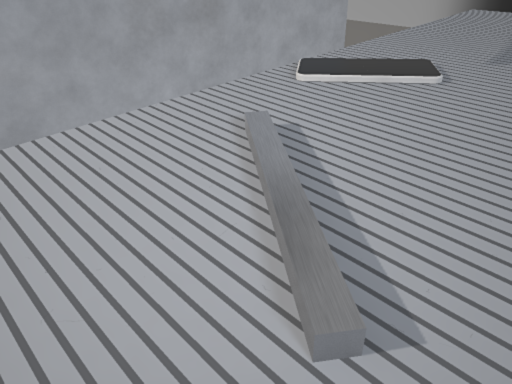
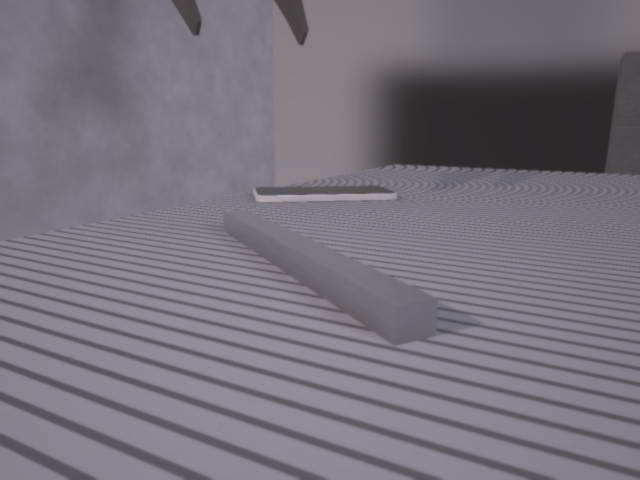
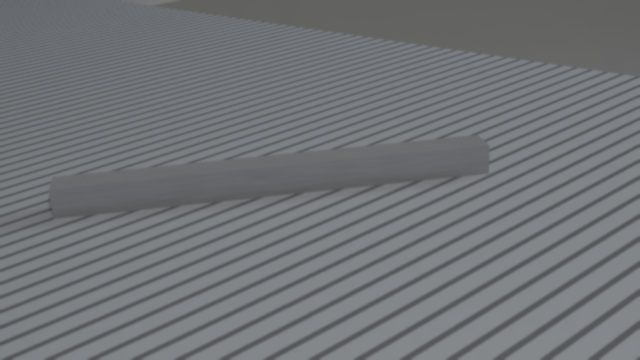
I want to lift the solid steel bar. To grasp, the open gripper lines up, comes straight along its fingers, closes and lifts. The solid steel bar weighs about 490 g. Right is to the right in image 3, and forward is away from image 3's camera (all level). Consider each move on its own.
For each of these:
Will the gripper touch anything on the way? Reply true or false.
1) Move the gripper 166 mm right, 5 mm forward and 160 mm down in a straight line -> true
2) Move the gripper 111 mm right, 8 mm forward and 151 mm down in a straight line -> true
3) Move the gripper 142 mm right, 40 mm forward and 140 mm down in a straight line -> true
